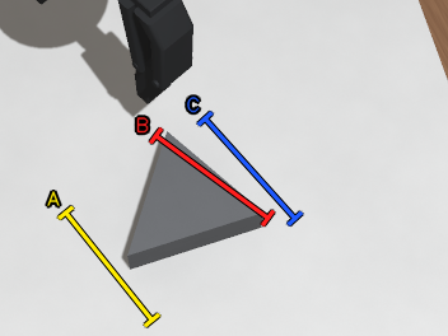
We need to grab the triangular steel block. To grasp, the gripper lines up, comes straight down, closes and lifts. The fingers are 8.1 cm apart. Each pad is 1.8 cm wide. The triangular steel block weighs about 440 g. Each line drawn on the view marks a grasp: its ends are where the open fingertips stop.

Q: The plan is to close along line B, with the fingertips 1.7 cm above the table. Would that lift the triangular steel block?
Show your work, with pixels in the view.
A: Open fingertips: (155, 135) and (268, 218)
Way in: clear.
The fingers overlap it by 0.5 cm from their tips.
Width at the pads: 7.2 cm
Once gripped, the pads press on it head-on.
Weight: about 440 g
Center of mass: (186, 206), 2.0 cm horizontally from the middle of where it's gripped
The pads can hold that.
Answer: Yes
